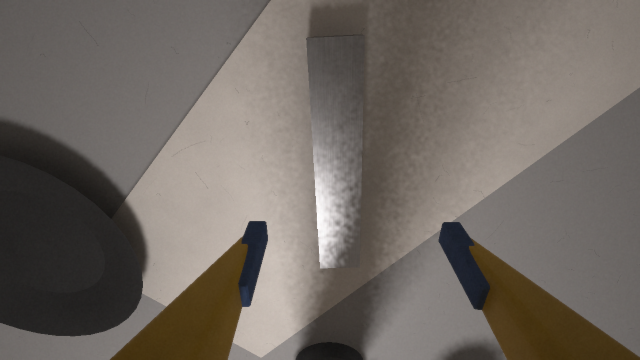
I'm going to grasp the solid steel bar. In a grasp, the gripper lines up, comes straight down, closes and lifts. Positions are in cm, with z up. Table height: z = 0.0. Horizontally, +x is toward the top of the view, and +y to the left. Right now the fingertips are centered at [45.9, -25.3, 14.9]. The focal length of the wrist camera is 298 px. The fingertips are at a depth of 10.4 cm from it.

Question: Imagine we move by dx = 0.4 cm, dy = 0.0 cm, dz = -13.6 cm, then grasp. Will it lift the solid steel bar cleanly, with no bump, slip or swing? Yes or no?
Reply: No

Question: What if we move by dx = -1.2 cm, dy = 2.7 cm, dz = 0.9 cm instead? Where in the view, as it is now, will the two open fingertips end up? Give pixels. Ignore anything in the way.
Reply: [188, 273] and [362, 275]

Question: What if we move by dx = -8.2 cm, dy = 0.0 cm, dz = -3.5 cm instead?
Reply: [289, 307] and [392, 308]
